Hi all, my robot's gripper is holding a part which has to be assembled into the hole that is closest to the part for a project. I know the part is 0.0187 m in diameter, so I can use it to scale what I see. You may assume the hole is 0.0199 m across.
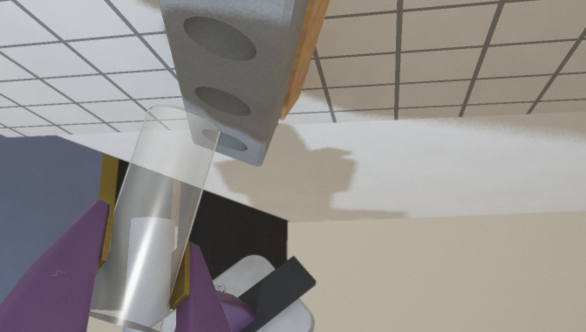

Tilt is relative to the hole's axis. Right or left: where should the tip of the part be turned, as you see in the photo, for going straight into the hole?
right
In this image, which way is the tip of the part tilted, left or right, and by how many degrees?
Left, 5 degrees
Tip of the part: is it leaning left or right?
Left.
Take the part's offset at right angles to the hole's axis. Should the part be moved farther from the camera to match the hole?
No
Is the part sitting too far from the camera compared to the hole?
Yes
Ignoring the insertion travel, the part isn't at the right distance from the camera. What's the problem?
It's too far from the camera.
